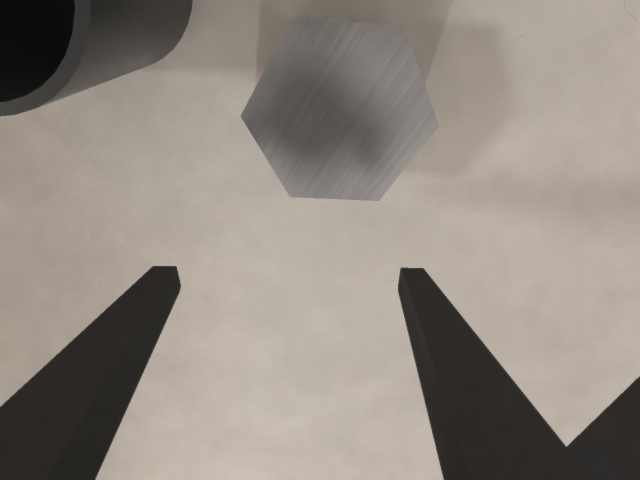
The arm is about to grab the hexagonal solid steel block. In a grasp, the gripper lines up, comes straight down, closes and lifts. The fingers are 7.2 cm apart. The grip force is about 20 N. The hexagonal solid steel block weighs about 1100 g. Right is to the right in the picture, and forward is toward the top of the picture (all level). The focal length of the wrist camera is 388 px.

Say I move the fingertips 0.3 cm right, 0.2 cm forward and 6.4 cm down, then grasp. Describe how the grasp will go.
A finger catches its edge, and pushes it aside.
